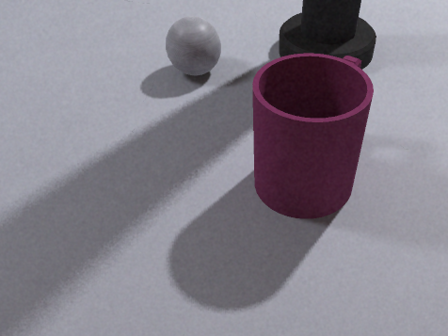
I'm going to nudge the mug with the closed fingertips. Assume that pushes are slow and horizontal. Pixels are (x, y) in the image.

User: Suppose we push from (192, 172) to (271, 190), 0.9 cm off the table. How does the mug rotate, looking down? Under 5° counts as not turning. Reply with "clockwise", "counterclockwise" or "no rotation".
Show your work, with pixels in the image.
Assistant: In the image, it goes mostly right.
The center of mass is at (311, 139). Projected to the push's height, it's at (308, 166).
The push's line passes below the center of mass.
Pushing right, below the center of mass, turns it counterclockwise.
Answer: counterclockwise
